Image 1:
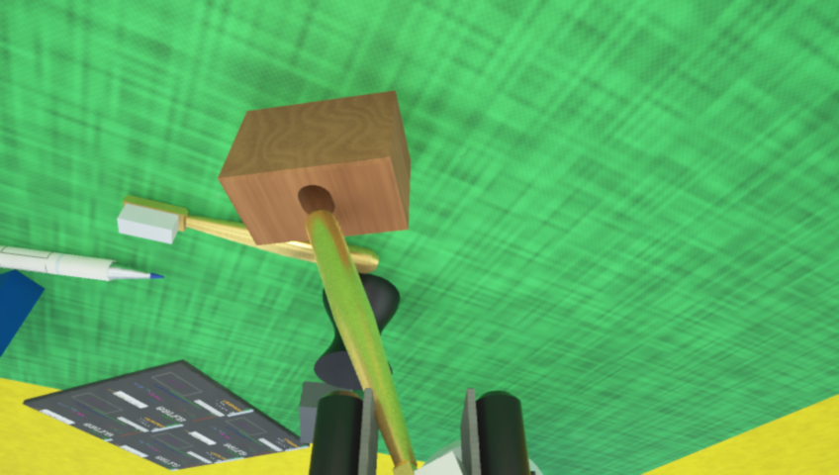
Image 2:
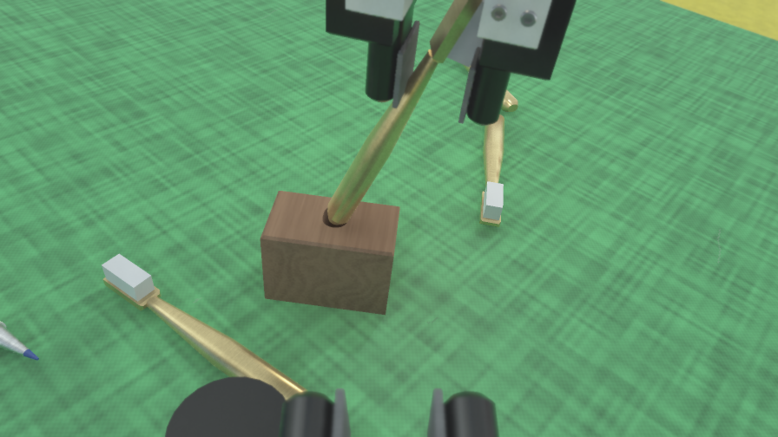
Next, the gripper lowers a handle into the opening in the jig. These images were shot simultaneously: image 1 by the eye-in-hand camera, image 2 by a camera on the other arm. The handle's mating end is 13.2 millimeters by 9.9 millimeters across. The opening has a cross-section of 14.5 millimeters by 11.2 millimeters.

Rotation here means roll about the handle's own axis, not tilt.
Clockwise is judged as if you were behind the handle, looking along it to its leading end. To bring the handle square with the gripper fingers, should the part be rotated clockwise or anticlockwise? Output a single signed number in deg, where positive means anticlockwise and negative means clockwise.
-18

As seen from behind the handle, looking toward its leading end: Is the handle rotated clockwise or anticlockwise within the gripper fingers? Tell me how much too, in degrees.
Anticlockwise, 18 degrees
